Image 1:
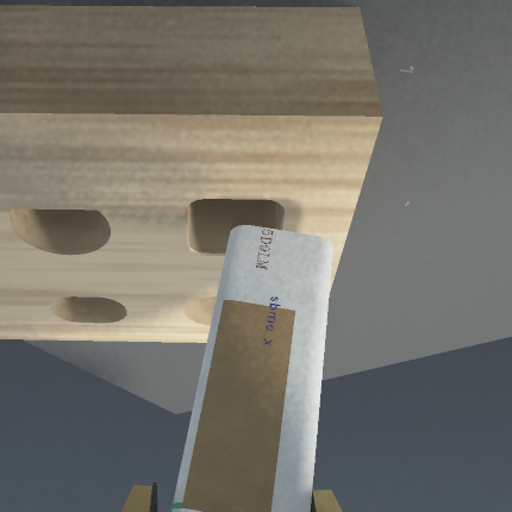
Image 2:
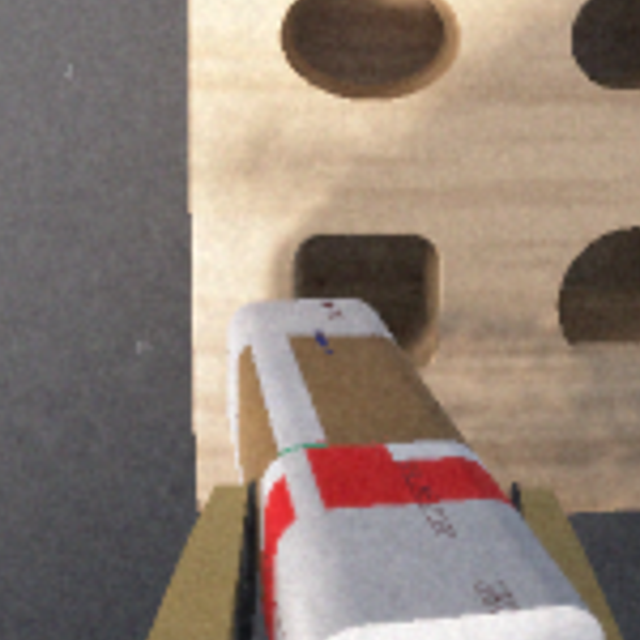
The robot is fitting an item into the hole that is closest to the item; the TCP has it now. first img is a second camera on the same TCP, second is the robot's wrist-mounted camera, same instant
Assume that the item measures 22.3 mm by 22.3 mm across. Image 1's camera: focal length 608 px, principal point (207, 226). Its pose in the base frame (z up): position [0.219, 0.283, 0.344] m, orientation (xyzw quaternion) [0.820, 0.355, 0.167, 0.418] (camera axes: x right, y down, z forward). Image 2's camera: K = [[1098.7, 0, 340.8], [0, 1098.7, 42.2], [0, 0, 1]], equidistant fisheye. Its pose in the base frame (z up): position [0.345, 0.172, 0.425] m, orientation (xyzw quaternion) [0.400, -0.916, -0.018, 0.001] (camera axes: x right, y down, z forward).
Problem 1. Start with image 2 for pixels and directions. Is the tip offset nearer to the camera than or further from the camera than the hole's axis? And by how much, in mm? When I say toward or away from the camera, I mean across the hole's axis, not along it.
further, 7.3 mm
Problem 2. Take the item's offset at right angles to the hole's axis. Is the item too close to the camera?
No.
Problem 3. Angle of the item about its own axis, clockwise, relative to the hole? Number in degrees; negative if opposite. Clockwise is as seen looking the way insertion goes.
1
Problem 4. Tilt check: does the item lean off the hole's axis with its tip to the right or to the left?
left
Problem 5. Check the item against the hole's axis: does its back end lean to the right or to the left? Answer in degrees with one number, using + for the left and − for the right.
-10
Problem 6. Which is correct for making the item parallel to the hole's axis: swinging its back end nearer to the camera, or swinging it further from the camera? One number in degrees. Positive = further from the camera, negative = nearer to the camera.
1
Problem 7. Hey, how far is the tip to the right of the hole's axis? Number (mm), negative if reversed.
-9.2
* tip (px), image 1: (277, 259)
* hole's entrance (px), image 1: (234, 229)
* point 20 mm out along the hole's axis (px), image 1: (234, 300)
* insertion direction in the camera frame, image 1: [0.02, -0.80, 0.60]
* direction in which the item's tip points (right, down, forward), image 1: [0.19, -0.79, 0.58]
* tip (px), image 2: (303, 371)
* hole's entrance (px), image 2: (367, 304)
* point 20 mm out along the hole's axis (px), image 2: (368, 341)
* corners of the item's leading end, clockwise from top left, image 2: (228, 300), (379, 297), (375, 436), (228, 441)
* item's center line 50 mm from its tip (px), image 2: (361, 517)
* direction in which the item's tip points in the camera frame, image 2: [-0.16, -0.03, 0.99]
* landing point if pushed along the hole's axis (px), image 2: (307, 344)
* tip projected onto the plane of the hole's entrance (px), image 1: (275, 212)
